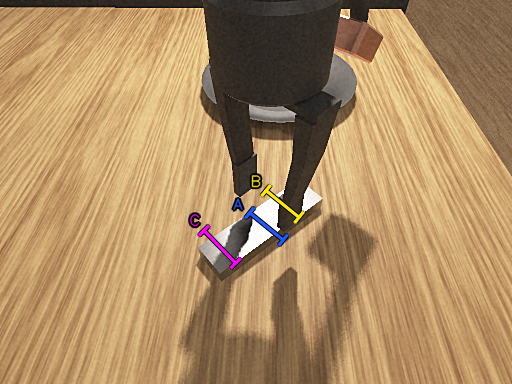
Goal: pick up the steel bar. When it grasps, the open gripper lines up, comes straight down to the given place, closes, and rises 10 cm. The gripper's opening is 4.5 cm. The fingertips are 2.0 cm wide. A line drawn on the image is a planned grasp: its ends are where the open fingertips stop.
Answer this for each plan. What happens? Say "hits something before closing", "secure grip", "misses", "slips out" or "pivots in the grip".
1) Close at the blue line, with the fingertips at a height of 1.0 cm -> secure grip
